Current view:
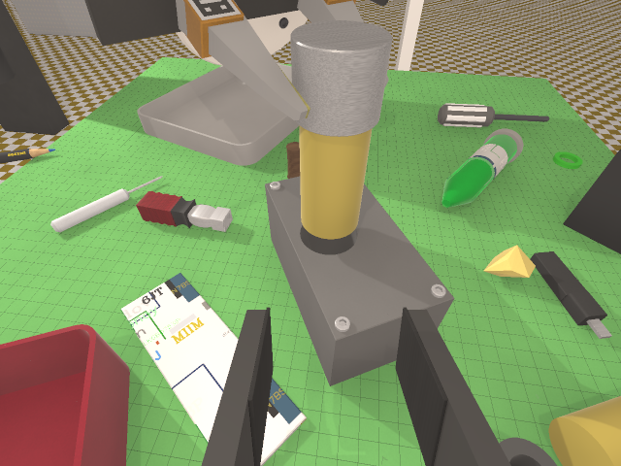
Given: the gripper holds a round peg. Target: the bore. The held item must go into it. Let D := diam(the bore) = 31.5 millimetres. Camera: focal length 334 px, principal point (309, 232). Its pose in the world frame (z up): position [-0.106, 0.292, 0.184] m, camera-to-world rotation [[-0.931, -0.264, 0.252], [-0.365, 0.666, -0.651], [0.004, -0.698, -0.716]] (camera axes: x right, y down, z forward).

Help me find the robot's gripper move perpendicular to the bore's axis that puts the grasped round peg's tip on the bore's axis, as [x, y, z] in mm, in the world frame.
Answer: [0.0, 0.0, 0.0]
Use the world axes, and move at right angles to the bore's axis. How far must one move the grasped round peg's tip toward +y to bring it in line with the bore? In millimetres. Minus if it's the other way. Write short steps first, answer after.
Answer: Move to the right ≈ 0.0 mm, along [-0.96, -0.29, 0.00]
Move further from the camera ≈ 0.0 mm, along [0.29, -0.96, 0.00]
y: 0.0 × -0.29 + 0.0 × -0.96 = 0.0 mm
Final answer: 0.0
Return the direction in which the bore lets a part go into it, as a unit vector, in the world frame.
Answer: [0.00, 0.00, -1.00]
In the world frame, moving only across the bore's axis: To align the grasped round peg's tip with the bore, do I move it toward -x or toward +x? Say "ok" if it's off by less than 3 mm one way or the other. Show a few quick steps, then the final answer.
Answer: Move to the right ≈ 0.0 mm, along [-0.96, -0.29, 0.00]
Move further from the camera ≈ 0.0 mm, along [0.29, -0.96, 0.00]
x: 0.0 × -0.96 + 0.0 × 0.29 = 0.0 mm
Final answer: ok
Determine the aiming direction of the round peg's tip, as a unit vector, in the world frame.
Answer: [0.00, 0.00, -1.00]
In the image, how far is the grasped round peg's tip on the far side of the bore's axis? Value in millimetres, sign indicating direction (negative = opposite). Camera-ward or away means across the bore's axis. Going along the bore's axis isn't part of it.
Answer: 0.0
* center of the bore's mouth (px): (328, 233)
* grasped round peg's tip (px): (329, 218)
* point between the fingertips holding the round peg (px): (345, 100)
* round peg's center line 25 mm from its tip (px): (332, 179)
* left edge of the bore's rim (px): (300, 231)
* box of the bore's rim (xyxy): [300, 213, 357, 254]
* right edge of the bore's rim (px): (357, 234)
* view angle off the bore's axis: 44°
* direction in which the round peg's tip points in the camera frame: [0.00, 0.70, 0.72]
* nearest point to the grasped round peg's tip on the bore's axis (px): (329, 218)
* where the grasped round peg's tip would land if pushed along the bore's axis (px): (328, 233)
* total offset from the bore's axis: 0.0 mm
